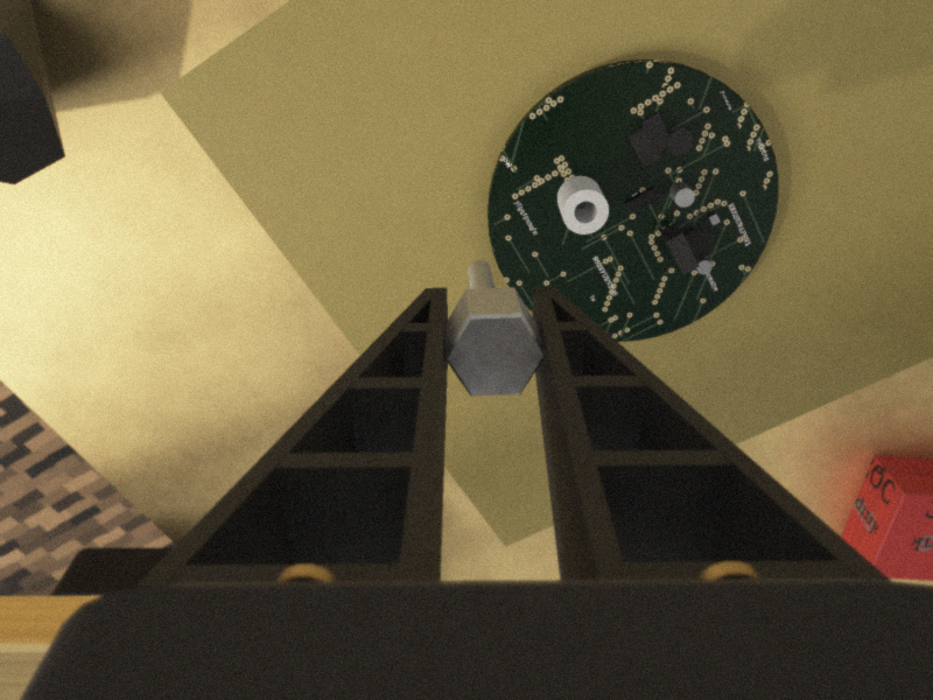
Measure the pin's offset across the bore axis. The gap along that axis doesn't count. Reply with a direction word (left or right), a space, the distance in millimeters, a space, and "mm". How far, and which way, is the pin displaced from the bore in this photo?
left 26 mm
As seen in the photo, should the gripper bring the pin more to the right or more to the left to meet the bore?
It should bring it more to the right.
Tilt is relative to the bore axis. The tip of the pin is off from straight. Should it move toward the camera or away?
toward
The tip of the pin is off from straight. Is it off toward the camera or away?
away
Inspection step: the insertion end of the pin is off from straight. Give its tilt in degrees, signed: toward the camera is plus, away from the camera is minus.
-3°
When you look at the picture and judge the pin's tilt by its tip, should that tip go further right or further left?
The tip should go further right.
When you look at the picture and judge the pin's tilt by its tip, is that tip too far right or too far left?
The tip is too far left.
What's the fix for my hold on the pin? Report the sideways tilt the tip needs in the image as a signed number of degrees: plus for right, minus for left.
4°
